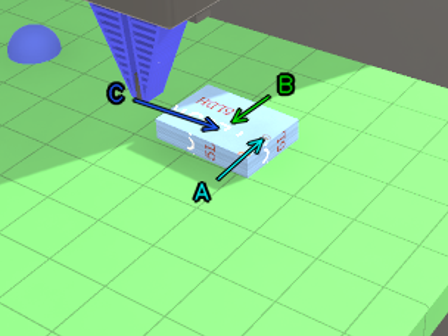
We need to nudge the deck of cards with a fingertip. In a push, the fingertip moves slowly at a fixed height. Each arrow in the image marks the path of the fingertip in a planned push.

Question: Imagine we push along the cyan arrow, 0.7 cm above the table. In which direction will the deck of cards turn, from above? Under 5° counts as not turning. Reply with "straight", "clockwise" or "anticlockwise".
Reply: anticlockwise
